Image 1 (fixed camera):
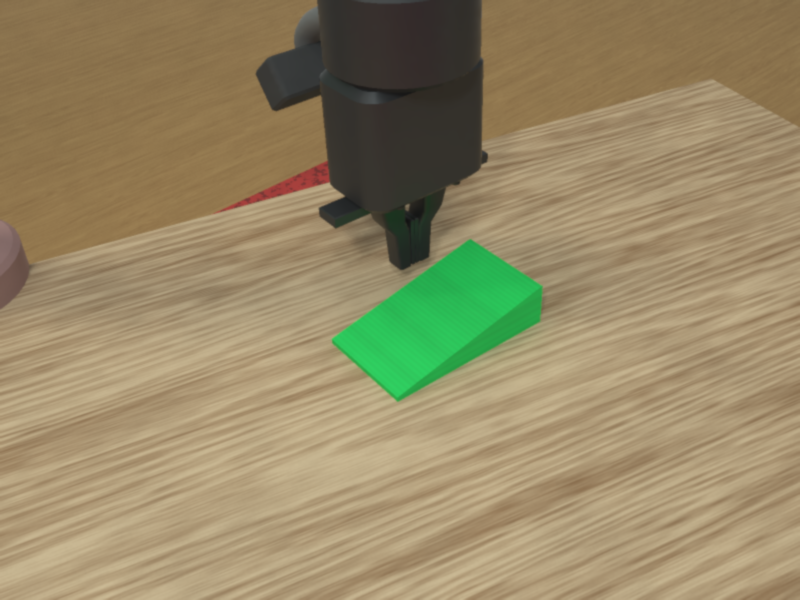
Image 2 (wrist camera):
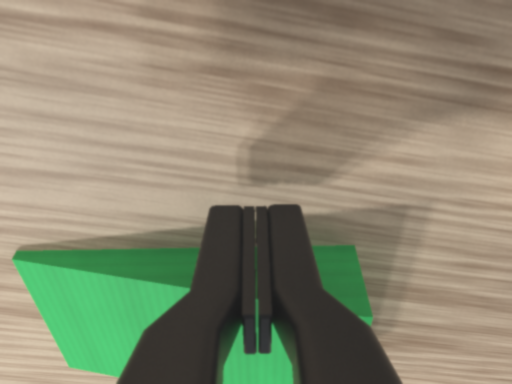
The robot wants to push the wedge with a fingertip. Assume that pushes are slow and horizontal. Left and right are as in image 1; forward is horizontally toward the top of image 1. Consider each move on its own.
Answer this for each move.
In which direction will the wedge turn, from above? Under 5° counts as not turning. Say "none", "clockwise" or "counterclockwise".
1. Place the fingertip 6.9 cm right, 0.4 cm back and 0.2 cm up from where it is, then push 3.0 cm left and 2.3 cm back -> none
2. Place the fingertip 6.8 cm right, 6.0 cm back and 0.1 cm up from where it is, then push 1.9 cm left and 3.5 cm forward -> counterclockwise
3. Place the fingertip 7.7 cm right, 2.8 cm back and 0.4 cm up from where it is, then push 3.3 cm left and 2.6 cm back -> clockwise
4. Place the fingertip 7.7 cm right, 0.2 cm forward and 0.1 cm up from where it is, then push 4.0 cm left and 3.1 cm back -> none
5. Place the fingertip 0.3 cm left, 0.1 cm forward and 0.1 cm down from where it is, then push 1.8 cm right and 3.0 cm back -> none
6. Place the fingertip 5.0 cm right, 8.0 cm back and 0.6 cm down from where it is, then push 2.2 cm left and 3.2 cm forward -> none
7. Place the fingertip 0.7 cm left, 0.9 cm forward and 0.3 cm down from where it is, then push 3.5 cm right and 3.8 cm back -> clockwise
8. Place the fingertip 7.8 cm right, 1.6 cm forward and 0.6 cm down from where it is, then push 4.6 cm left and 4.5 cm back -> none
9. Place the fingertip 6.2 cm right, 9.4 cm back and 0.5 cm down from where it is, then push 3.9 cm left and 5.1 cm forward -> none
